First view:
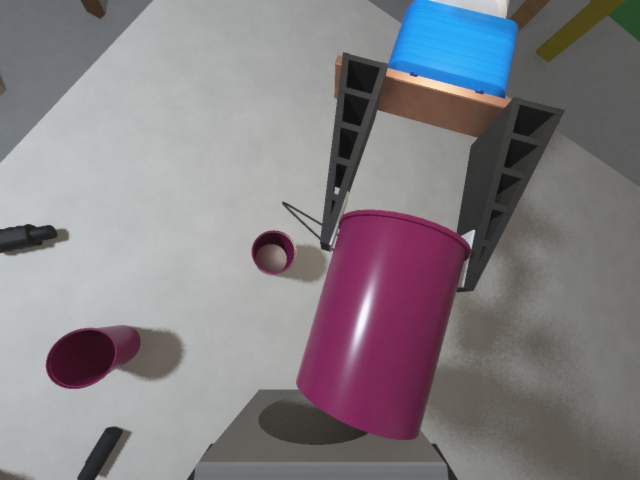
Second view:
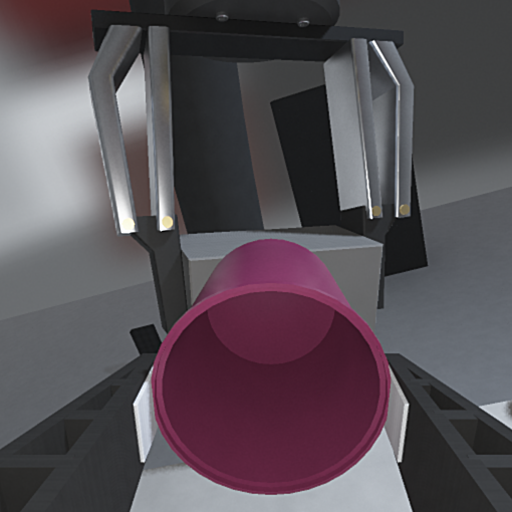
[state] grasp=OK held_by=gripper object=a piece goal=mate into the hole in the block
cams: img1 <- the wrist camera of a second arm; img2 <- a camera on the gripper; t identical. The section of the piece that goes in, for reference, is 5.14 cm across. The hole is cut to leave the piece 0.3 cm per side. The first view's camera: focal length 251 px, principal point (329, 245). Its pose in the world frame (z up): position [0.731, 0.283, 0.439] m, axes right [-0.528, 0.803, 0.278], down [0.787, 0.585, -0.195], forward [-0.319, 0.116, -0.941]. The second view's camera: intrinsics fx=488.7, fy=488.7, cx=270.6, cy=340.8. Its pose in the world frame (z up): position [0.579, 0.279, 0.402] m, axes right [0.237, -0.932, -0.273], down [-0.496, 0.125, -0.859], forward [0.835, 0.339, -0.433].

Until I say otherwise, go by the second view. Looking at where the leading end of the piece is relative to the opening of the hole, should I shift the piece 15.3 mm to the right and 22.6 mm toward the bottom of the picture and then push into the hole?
No. Tilt the piece's back end 18° to the right, pivoting on its leading end. Then make that move, and slide it straight in.
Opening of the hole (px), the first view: (319, 413)
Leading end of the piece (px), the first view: (355, 400)
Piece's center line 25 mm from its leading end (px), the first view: (371, 339)
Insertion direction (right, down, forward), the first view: [0.00, 0.97, -0.24]
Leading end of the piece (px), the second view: (271, 305)
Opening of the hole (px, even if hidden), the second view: (295, 341)
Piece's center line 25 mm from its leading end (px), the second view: (271, 329)
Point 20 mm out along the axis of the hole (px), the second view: (312, 360)
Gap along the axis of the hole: 13.0 mm
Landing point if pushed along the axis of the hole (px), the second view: (261, 295)
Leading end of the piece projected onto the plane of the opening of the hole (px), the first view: (355, 436)

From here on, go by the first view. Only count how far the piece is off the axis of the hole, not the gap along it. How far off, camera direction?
22.2 mm too close to the camera.

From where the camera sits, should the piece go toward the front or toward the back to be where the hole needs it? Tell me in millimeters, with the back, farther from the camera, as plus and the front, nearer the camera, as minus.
+22.2 mm
